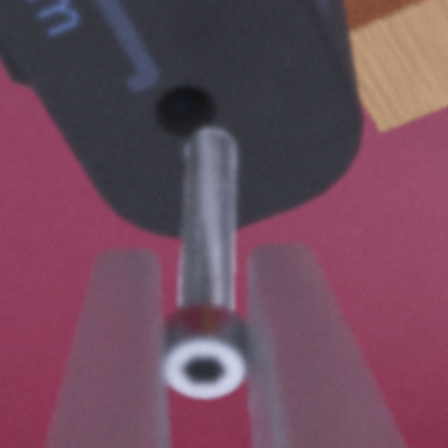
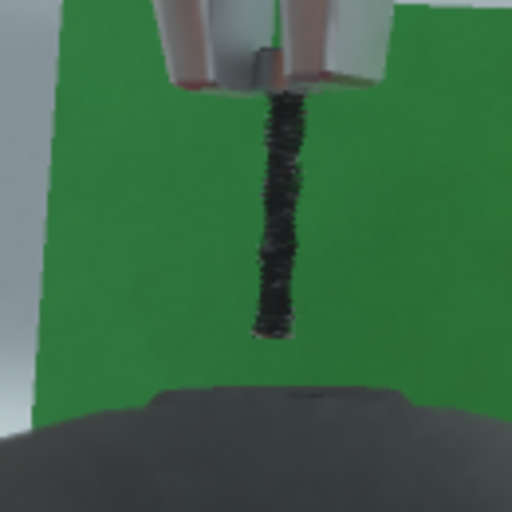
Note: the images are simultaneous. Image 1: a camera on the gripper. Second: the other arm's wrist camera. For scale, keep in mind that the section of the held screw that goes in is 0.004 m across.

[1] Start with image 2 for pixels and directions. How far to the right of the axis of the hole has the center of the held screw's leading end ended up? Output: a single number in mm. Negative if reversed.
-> -2

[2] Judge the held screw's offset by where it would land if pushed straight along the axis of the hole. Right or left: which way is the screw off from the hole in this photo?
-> It's off to the left.

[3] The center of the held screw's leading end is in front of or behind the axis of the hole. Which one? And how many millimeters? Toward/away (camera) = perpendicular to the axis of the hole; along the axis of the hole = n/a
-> behind, 1 mm

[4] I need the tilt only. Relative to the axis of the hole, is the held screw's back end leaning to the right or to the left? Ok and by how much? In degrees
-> right, 3.8°
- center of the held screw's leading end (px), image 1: (211, 146)
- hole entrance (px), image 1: (185, 111)
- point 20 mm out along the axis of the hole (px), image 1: (193, 271)
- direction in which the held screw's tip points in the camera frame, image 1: [0.07, -0.72, 0.69]
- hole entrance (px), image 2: (293, 396)
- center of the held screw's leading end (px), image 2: (272, 337)
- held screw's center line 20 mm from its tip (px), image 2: (286, 107)
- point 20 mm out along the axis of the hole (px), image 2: (292, 165)
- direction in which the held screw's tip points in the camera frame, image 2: [-0.06, 1.00, 0.07]
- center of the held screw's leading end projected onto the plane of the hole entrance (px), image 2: (273, 396)
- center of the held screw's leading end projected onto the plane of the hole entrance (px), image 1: (208, 108)
